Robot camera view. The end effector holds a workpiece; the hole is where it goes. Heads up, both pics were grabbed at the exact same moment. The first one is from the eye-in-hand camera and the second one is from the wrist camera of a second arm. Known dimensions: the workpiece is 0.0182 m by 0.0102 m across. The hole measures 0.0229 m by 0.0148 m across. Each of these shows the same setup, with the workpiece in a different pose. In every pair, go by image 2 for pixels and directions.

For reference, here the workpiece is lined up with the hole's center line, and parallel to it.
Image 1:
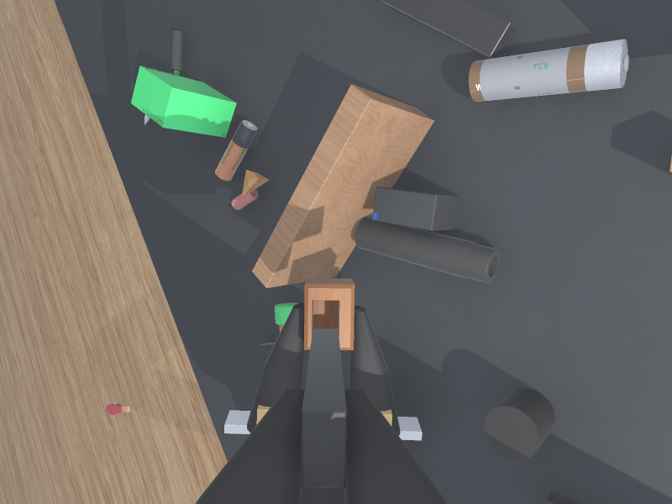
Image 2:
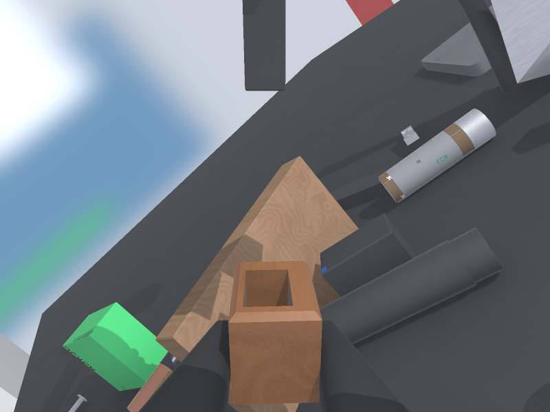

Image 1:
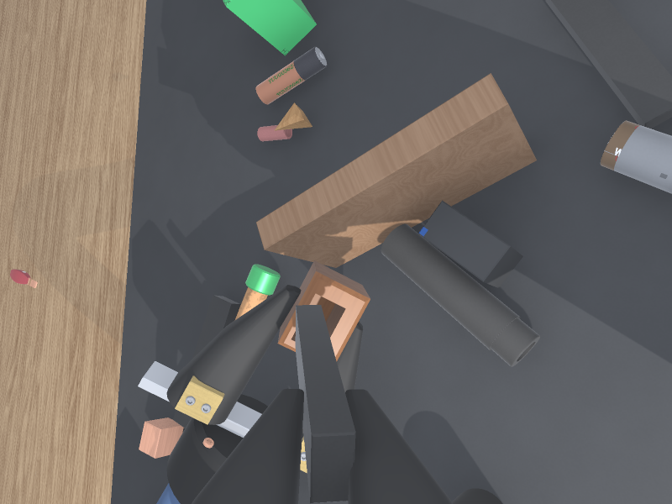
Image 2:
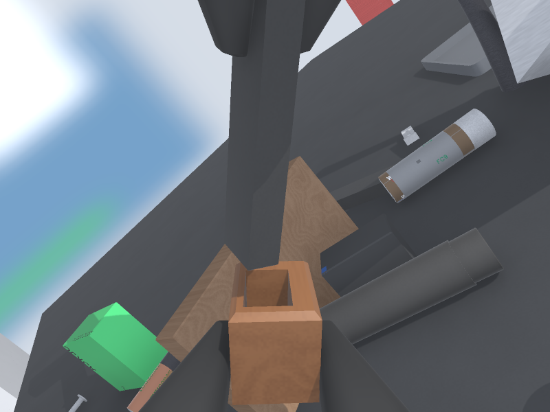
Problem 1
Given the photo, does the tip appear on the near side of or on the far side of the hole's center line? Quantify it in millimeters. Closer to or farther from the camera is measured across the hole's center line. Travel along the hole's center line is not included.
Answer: Far side, 0.3 mm
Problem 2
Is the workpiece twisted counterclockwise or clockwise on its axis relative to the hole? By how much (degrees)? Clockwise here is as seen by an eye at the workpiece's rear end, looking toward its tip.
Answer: Counterclockwise, 26.9°
